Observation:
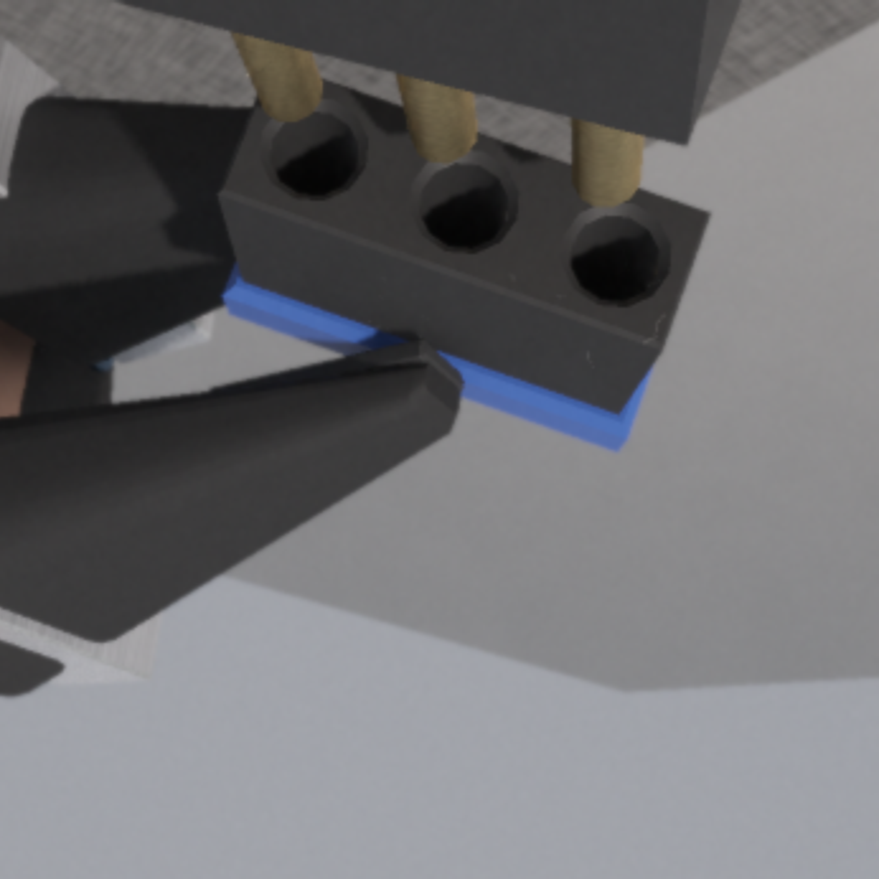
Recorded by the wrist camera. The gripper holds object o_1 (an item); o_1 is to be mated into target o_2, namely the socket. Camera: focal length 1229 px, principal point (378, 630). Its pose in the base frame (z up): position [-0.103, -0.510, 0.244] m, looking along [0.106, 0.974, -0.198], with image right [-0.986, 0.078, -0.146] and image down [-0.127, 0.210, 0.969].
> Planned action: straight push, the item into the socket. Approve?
Not yet. Tilt the item's tail end 9.6 deg right and 3.0 deg to the near side, pivoting on its leading end. Shift the item 2 mm right and 2 mm to the near side. Then guide it straight in.

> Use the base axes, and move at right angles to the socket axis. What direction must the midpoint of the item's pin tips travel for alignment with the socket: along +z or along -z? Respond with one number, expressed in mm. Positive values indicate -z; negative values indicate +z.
-2

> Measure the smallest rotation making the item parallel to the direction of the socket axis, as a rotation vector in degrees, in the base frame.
[-3, -1, -10]

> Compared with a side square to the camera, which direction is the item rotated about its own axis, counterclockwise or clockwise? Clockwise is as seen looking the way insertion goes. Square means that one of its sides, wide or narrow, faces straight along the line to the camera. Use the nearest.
clockwise

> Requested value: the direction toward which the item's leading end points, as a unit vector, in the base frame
[-0.08, 1.00, -0.05]
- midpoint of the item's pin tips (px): (444, 133)
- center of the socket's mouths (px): (464, 201)
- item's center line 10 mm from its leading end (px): (426, 43)
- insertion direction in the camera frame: [0.00, 0.10, 0.99]
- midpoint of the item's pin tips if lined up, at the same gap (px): (469, 169)
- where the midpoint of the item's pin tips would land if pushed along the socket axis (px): (441, 167)
